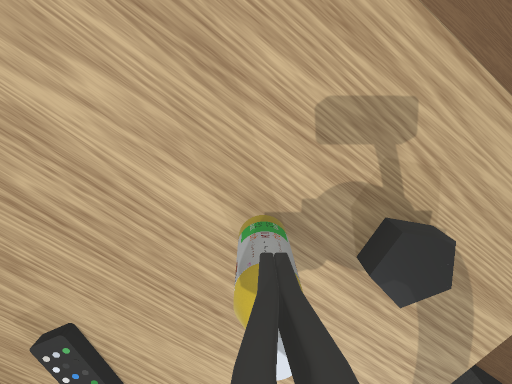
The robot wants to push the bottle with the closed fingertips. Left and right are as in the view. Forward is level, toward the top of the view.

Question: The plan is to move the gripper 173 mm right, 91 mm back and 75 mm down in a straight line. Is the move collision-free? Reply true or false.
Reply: true
